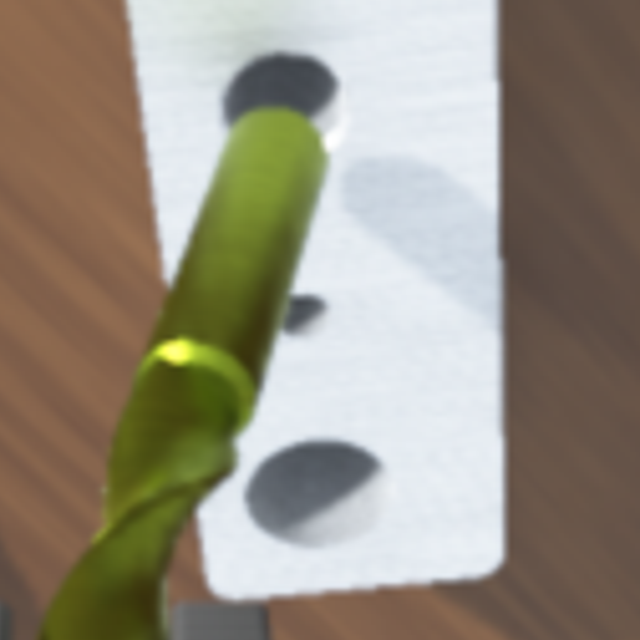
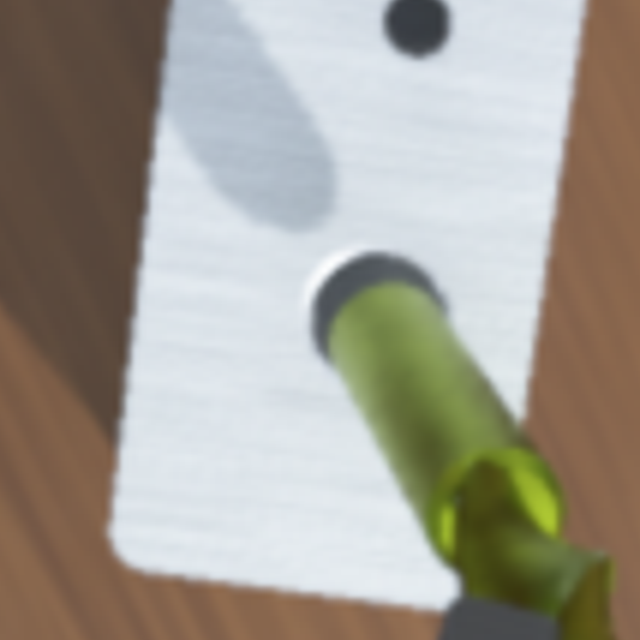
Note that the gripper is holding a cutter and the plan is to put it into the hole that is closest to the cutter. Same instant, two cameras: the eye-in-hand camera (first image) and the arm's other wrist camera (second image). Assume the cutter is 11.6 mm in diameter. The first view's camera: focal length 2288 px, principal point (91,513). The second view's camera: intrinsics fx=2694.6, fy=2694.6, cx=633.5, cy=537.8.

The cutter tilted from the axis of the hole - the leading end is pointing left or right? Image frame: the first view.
Right
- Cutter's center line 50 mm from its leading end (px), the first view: (188,415)
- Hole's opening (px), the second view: (377,320)
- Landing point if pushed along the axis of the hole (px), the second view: (389,325)
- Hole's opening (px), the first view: (284,109)
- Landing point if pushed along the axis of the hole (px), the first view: (273,108)
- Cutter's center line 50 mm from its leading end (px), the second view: (504,530)
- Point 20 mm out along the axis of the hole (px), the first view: (296,216)
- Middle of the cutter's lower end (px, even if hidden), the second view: (387,339)
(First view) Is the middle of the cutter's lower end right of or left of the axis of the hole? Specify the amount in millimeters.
Left, 1.2 mm
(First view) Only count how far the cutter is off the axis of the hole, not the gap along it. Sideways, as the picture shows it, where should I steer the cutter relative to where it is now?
Further right
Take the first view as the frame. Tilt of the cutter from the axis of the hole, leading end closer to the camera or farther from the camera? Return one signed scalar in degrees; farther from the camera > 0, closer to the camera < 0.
7
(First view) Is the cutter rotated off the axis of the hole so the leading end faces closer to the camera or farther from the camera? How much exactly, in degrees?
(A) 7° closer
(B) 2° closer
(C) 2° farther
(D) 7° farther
D
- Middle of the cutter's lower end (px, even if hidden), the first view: (277,151)
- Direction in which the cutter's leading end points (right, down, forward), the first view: [0.22, -0.60, 0.77]
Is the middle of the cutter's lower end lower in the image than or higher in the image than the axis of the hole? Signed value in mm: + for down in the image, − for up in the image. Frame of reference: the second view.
0.5
